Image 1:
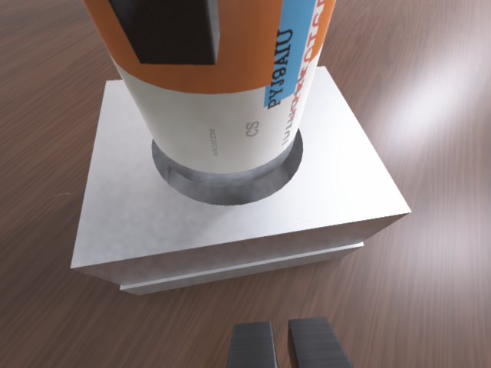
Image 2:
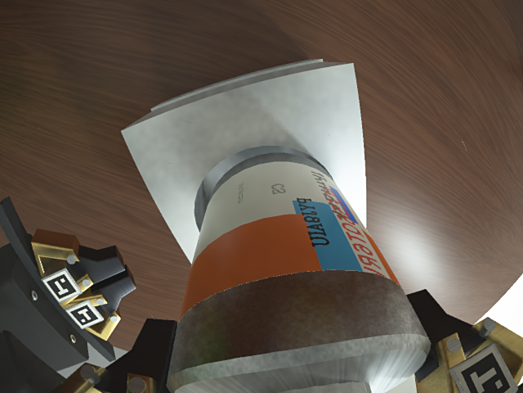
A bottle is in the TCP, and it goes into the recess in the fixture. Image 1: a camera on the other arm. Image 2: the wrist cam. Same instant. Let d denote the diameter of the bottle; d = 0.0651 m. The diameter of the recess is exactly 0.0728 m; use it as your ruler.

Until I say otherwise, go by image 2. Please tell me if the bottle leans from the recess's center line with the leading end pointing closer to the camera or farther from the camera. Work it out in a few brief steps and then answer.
If it were straight, the bottle would be seen about 36° from end-on
It's seen about 34° from end-on
Its rear end leans 36 - 34 = 2° closer to the camera, so its leading end points farther from the camera
Answer: farther
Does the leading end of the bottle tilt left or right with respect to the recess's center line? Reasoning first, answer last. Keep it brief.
Leading end at (275, 215)
50 mm back along its center line: (288, 300)
If it were straight, that would be at (293, 302)
The difference has a component of 4.0 px left
At about 3.07 px/mm, that's 4.0 / 3.07 = 1.3 mm
Its rear end leans asin(1.3 / 50) = 1° that way, so its leading end points right
Answer: right
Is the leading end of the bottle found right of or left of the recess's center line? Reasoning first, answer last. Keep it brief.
Leading end at (275, 215), recess at (268, 216)
Gap along the axis ≈ 1.6 mm
Pushed straight in, it lands at (274, 213)
Its miss has a component of 7.2 px right
Scale that way ≈ 2.04 px/mm
Offset = 7.2 / 2.04 = 3.5 mm
Answer: right
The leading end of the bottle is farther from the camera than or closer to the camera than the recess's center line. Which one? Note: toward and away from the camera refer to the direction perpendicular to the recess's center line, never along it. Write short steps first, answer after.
Image 2: leading end at (275, 215), recess at (268, 216)
Image 1: leading end at (226, 130), recess at (228, 138)
Let g be the gap along the axis, d the offset away from image 2's camera, and s the offset to the right in image 2
s ≈ 3.5 mm
In image 2 it looks 0.2 mm out along the axis: 0.59 g + 0.81 d - 0.02 s = 0.2
In image 1 it looks -1.0 mm across the axis (right is positive): 1.0 d - 0.05 s = -1.0
Solving: g = 1.6 mm, d = -0.8 mm
Answer: closer
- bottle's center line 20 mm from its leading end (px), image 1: (223, 97)
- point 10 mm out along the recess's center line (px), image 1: (228, 122)
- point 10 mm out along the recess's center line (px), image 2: (270, 229)
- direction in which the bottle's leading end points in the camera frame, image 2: [-0.04, -0.46, 0.89]
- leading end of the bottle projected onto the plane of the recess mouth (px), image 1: (226, 132)
